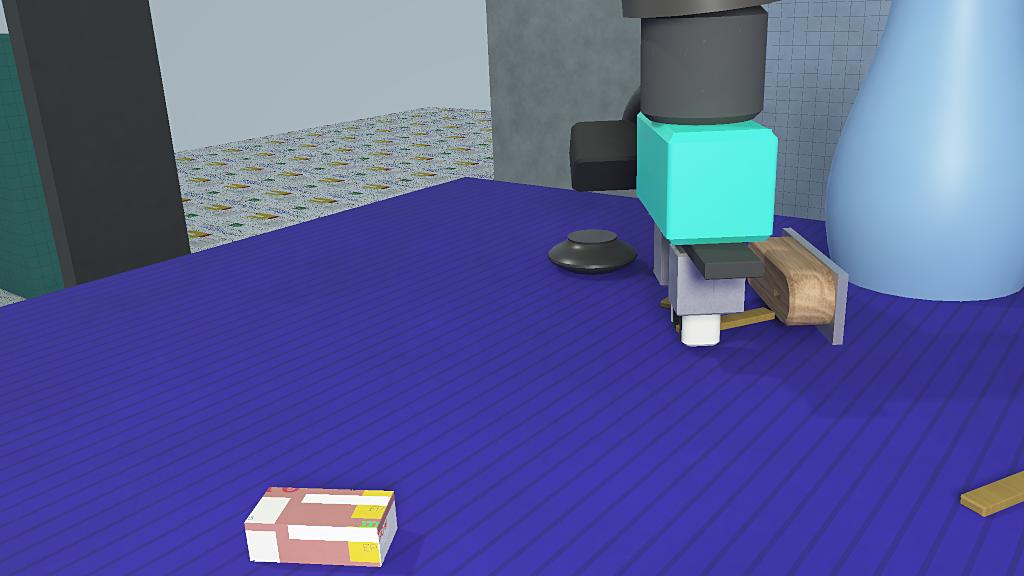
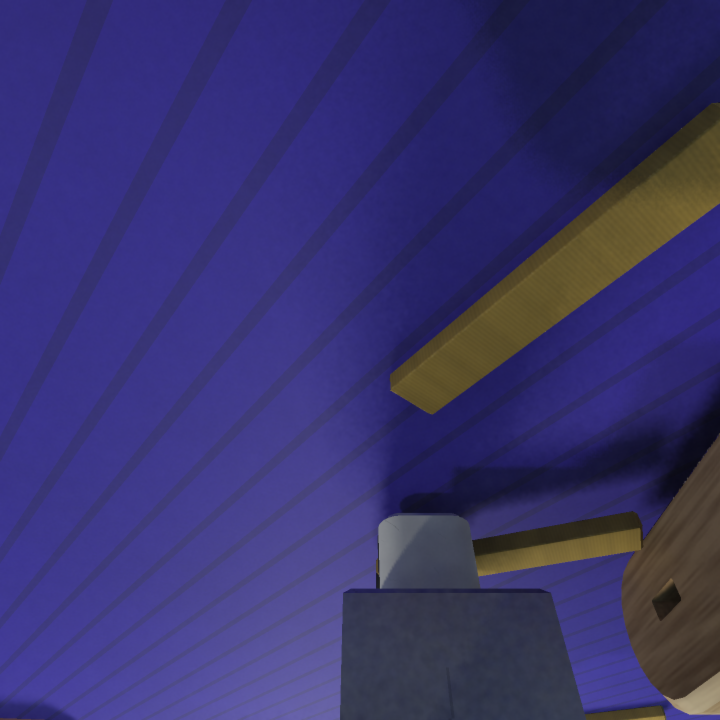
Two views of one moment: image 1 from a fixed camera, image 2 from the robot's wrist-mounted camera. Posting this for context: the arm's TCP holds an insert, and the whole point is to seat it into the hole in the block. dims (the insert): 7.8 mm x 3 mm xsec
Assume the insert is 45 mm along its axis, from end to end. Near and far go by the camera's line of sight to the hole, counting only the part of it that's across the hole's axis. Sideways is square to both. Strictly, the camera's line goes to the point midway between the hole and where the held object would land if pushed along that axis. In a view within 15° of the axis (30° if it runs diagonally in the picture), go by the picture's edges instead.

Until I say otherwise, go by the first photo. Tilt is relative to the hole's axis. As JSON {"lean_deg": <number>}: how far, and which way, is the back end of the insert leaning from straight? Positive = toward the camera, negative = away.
{"lean_deg": 20}
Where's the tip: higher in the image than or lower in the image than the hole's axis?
lower
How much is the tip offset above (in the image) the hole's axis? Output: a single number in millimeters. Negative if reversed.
-7.6
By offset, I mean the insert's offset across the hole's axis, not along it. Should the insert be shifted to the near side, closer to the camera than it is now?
Yes
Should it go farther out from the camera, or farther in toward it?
Farther in toward the camera, 7.1 mm.
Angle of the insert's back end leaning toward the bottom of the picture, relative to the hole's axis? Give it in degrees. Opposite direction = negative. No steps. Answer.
8
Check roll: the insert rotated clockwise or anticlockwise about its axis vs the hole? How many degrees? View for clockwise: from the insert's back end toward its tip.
0°
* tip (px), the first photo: [769, 312]
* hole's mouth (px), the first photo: [777, 294]
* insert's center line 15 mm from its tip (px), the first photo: [740, 318]
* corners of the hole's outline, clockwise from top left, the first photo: [774, 287], [780, 294], [780, 301], [774, 295]
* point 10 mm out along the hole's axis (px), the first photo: [753, 295]
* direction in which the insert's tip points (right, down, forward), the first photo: [0.93, -0.16, 0.34]
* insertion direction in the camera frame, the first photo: [1.00, -0.04, 0.00]
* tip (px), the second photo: [640, 530]
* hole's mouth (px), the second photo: [665, 600]
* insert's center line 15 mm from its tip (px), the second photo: [546, 546]
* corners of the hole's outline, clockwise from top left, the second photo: [671, 577], [681, 599], [660, 622], [651, 600]
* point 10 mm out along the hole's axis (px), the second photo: [601, 600]
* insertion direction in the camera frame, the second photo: [1.00, 0.00, 0.00]
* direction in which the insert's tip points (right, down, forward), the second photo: [0.93, -0.27, -0.24]
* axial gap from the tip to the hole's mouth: 1.4 mm
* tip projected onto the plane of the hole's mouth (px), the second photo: [649, 530]
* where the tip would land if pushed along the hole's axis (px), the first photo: [773, 312]
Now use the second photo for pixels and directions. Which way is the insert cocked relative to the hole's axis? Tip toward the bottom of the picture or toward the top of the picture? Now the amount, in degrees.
9° up
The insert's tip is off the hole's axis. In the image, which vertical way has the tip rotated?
Up
